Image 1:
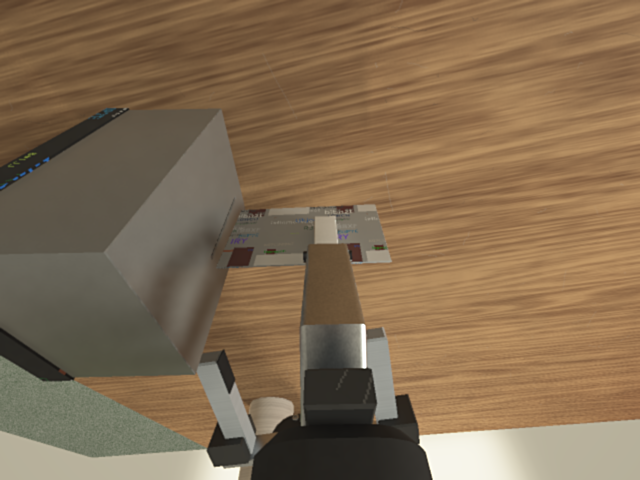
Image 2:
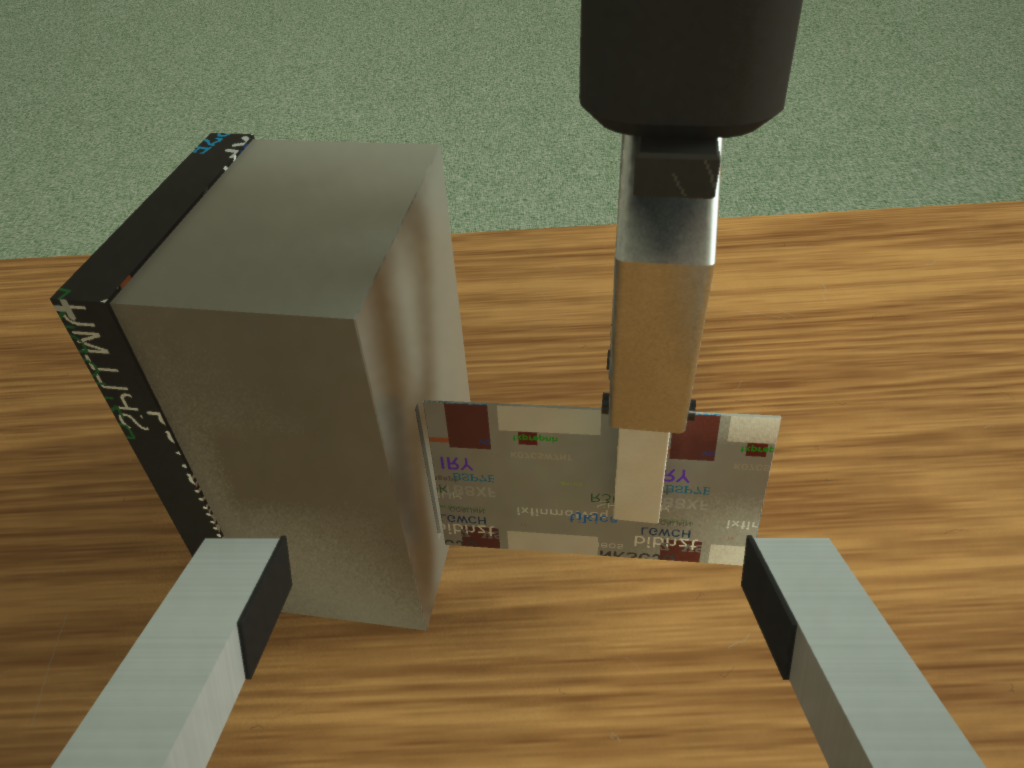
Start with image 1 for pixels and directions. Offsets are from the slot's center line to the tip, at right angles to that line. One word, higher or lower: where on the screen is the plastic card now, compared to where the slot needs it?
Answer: lower

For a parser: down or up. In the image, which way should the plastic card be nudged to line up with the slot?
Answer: up

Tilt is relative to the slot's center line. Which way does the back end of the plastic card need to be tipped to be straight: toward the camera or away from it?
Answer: The back end needs to be tipped away from the camera.

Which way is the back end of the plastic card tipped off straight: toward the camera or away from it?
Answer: The back end is tipped toward the camera.

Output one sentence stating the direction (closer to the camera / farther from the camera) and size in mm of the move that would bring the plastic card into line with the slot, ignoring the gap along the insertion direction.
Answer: Move it 1 mm farther from the camera.

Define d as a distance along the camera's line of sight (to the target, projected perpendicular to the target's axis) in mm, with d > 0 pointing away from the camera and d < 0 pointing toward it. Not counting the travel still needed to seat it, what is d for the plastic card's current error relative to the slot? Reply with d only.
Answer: -1

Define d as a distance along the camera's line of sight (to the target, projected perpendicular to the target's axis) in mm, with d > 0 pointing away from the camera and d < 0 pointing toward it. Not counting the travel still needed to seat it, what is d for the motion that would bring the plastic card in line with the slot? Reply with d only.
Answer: 1

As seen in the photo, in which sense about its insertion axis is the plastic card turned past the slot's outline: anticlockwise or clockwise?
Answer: clockwise
